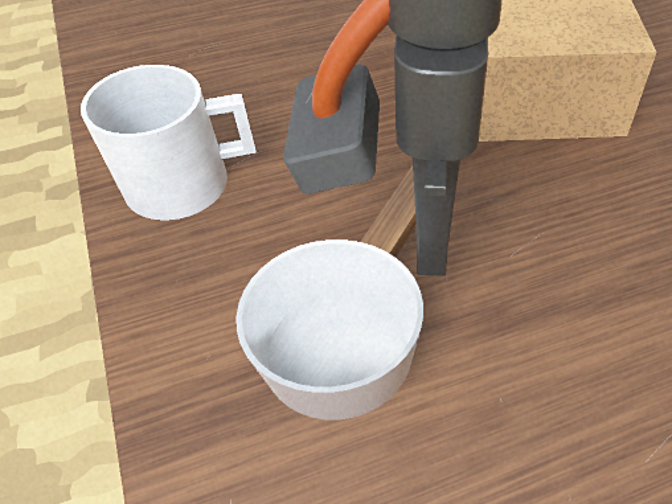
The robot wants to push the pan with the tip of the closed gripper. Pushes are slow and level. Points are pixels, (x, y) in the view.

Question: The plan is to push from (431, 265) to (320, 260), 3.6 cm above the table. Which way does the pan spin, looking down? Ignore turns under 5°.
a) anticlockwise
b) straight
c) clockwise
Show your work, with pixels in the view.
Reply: In the view, it goes mostly left.
The center of mass is at (341, 326). Projected to the push's height, it's at (339, 312).
The push's line passes above the center of mass.
Pushing left, above the center of mass, turns it counterclockwise.
Answer: a
